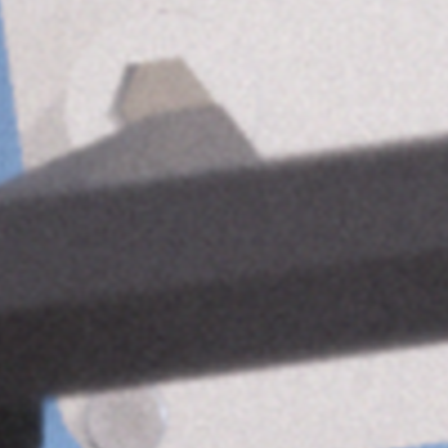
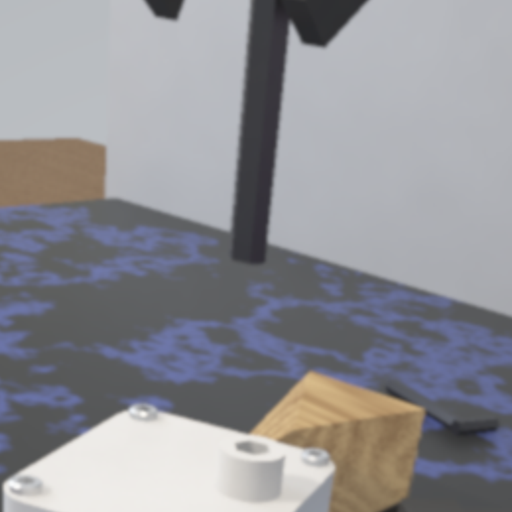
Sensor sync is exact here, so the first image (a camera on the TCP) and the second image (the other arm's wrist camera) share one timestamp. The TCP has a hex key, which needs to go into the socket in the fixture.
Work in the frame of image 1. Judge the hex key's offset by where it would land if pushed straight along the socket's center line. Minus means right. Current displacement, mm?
-6.5 mm
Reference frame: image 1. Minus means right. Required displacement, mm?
6.5 mm
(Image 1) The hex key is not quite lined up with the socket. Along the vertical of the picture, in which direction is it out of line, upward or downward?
Downward
